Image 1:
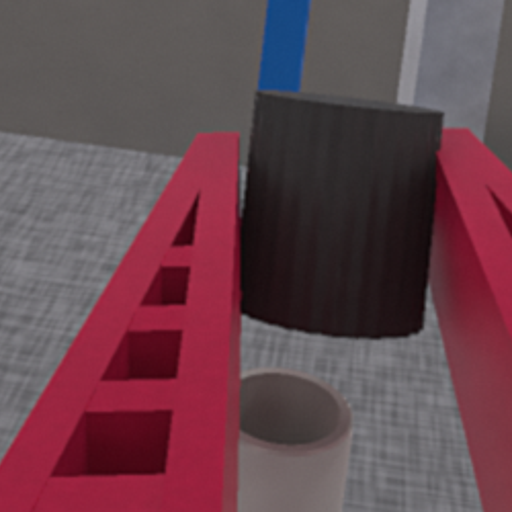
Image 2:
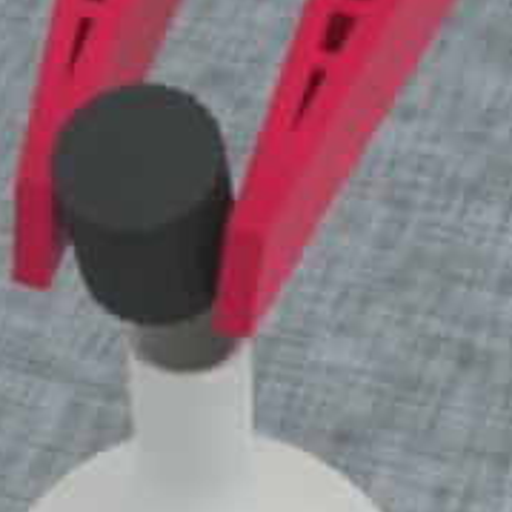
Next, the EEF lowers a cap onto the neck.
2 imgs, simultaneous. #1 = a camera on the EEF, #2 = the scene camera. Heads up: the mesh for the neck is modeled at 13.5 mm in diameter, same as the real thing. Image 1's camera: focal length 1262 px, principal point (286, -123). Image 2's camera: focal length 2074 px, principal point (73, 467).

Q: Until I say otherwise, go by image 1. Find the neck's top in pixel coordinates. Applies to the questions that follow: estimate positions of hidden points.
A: (281, 407)
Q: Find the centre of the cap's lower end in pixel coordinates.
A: (327, 314)
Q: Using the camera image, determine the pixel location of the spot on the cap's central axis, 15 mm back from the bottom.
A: (344, 145)
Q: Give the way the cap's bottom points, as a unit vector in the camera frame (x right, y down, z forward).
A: [-0.11, 0.99, -0.13]
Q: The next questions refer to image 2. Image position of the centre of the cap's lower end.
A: (161, 255)
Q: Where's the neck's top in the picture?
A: (188, 336)
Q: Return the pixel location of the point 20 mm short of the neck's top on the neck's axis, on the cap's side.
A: (182, 195)
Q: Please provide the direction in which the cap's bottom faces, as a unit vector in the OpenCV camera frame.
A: [0.17, 0.43, 0.89]
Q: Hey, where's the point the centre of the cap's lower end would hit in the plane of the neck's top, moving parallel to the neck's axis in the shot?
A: (165, 325)
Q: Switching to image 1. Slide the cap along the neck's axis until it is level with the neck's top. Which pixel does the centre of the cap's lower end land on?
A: (314, 417)
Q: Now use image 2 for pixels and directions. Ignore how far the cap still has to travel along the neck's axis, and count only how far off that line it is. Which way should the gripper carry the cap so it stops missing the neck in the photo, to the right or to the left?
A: It should carry it to the right.
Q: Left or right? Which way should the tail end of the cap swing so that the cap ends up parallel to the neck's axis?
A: right
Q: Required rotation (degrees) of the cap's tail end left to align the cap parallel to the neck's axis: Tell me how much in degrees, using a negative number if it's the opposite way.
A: -6
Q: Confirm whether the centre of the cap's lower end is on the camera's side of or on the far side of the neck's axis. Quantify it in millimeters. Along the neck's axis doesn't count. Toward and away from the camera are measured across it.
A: far side, 2 mm
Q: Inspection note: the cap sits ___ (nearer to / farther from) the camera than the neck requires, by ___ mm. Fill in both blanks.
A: Farther from, 2 mm
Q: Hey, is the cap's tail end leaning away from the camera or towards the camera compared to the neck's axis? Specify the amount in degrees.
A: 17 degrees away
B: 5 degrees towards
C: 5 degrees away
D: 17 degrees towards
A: D
